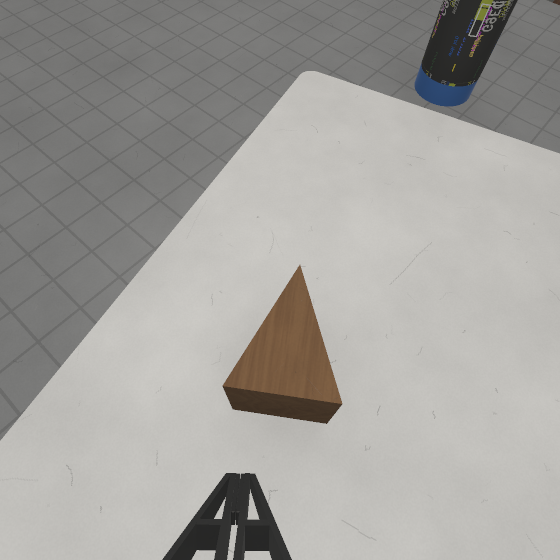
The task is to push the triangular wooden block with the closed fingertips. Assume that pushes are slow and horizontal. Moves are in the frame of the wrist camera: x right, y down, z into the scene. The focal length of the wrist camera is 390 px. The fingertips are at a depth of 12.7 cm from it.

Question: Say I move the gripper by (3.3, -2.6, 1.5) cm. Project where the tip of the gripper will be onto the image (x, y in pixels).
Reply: (335, 388)

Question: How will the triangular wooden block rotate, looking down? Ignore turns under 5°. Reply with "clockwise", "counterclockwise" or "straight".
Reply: counterclockwise

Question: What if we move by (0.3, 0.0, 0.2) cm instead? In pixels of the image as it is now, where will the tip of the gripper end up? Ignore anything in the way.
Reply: (251, 475)
